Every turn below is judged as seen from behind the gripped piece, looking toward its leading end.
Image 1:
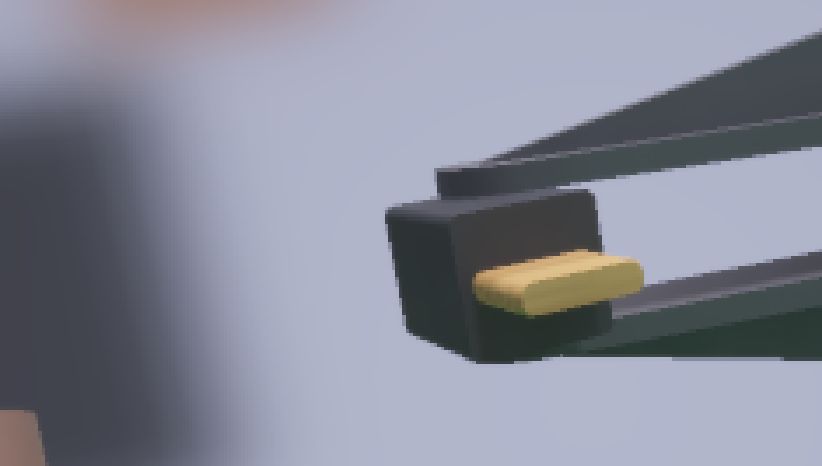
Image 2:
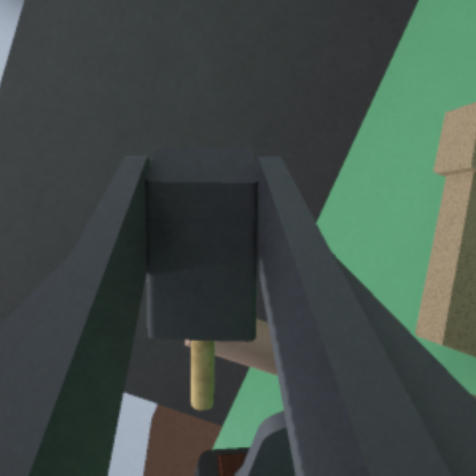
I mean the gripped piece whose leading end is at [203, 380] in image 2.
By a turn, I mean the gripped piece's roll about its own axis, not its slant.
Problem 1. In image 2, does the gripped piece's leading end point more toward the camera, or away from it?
Away
